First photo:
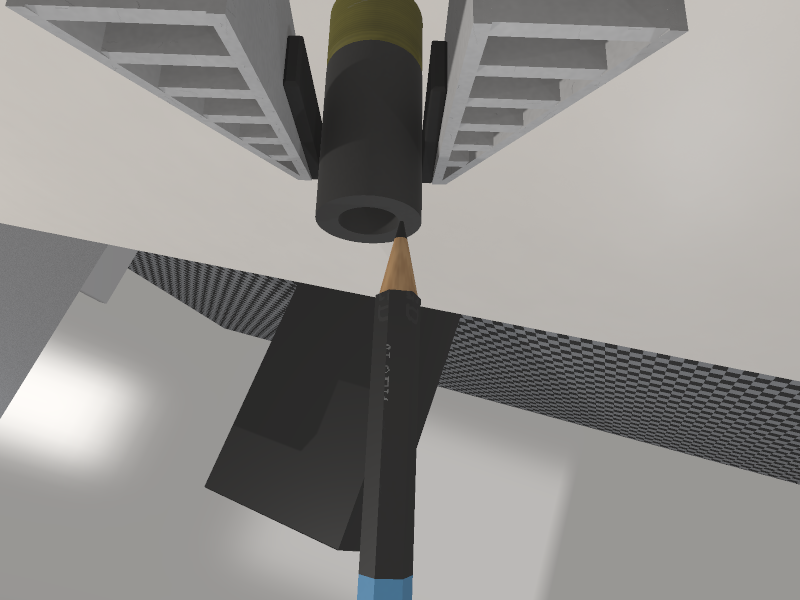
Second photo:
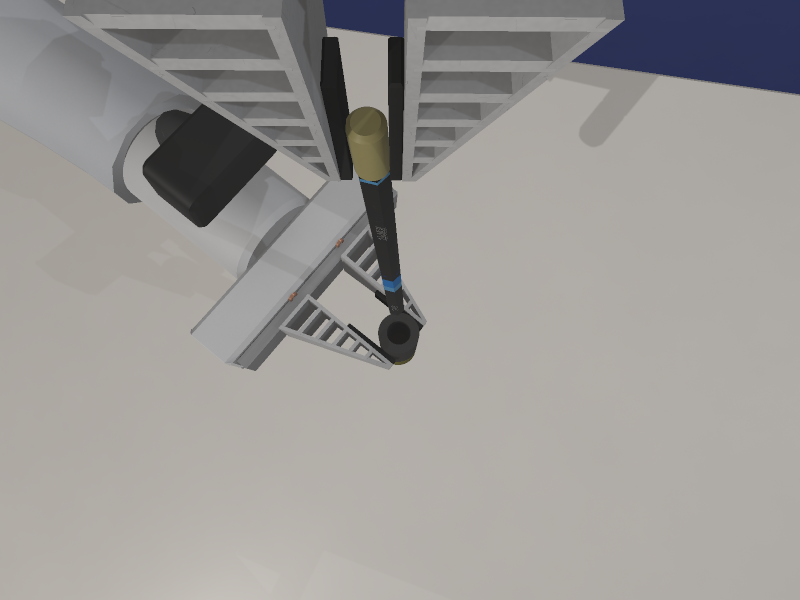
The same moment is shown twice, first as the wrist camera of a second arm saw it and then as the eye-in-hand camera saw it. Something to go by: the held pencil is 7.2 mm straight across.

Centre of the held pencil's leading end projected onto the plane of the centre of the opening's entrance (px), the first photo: (401, 207)

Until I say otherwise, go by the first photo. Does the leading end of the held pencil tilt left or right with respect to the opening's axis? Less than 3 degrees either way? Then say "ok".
ok
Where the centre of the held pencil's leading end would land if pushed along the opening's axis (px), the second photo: (397, 315)
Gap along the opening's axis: 2.6 mm
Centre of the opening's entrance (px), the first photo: (368, 221)
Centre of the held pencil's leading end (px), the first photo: (401, 221)
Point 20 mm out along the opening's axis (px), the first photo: (364, 330)
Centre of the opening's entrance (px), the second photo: (398, 332)
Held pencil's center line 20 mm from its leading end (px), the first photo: (396, 338)
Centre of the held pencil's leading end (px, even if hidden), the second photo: (397, 314)
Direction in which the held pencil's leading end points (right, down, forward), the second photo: [0.03, 0.24, 0.97]

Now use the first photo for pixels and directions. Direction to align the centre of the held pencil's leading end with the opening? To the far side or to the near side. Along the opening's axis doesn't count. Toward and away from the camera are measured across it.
Far side

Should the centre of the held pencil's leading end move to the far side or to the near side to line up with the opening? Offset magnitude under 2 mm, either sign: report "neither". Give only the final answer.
Far side
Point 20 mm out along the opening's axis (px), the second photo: (399, 324)
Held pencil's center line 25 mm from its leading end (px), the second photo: (395, 301)

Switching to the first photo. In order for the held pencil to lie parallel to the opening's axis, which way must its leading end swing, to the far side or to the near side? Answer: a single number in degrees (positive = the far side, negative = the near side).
-2
